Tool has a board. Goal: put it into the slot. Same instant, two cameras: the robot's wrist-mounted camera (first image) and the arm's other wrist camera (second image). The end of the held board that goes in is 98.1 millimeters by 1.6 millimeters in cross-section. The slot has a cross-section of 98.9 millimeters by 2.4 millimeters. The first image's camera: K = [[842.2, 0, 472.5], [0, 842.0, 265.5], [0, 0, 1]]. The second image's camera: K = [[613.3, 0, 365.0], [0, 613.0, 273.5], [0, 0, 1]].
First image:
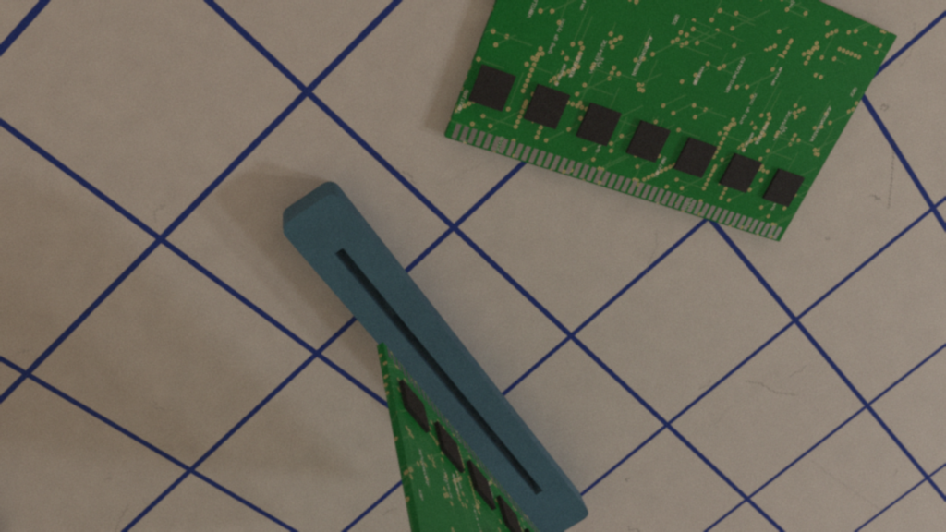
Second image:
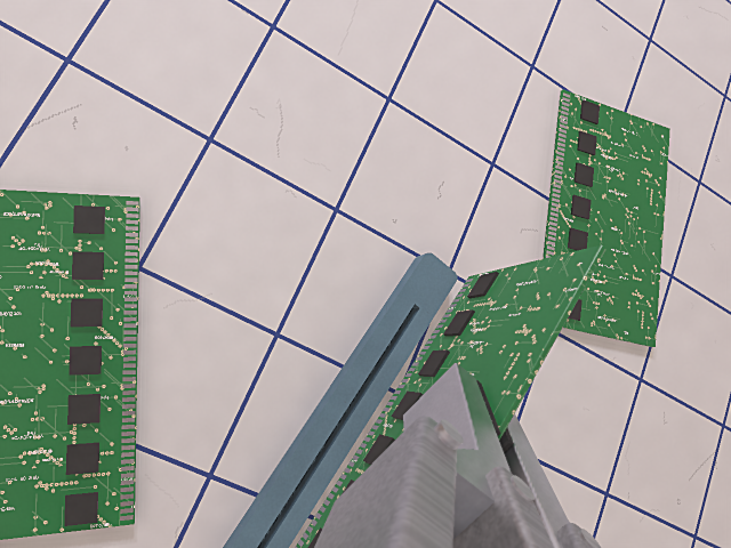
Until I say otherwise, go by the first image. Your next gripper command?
Move the board 2.5 mm left and 10.4 mm towards the camera. Then slide it straight in.
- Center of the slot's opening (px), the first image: x=450, y=385
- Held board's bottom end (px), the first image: x=490, y=476
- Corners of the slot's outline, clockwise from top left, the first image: x=338, y=259, x=347, y=253, x=539, y=487, x=532, y=491
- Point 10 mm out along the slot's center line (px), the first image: x=457, y=408
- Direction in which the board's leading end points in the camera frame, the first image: [-0.20, -0.49, 0.85]
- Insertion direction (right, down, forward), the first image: [-0.21, -0.46, 0.86]
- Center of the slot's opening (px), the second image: x=338, y=428
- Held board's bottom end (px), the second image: x=387, y=407
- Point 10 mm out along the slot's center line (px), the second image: x=348, y=431
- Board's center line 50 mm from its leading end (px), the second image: x=481, y=424
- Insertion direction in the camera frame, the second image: [-0.34, 0.12, 0.93]
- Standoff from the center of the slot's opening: 25.3 mm
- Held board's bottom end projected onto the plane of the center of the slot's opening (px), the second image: x=358, y=401
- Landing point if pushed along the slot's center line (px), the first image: x=468, y=411
